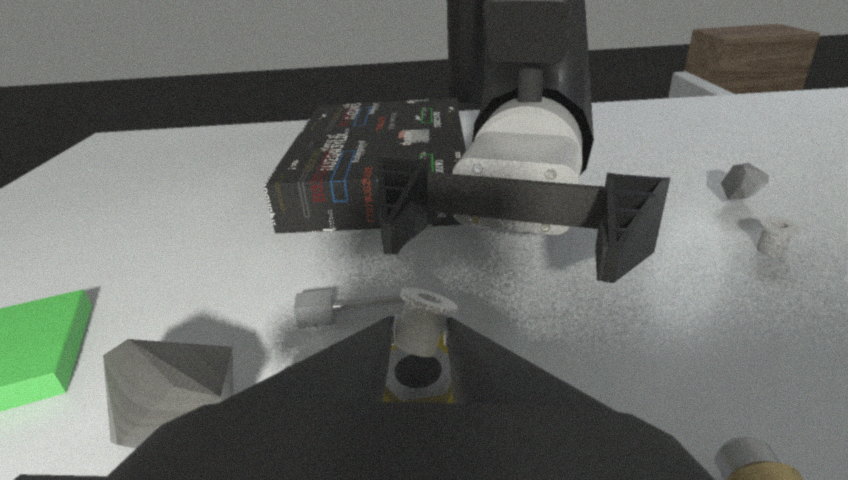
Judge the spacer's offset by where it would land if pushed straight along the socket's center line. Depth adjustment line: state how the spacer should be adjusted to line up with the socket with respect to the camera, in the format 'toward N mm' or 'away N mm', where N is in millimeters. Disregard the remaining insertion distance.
away 2 mm
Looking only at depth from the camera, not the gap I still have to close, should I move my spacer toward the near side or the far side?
Toward the far side.
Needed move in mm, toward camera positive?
-2 mm
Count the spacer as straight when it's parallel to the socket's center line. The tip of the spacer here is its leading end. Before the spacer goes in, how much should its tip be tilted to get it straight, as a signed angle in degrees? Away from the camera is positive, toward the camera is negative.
+22°
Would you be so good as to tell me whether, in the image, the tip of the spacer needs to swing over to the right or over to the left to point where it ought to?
It needs to swing 22° over to the right.
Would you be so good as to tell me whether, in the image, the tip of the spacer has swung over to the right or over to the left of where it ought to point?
It has swung 22° over to the left.
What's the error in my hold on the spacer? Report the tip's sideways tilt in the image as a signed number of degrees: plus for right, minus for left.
-22°
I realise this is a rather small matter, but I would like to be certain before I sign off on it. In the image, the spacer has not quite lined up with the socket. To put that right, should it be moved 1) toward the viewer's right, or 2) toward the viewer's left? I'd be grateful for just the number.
1
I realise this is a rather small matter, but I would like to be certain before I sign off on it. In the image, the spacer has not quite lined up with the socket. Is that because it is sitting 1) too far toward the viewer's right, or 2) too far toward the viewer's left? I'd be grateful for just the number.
2
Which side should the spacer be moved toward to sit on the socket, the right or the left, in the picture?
right
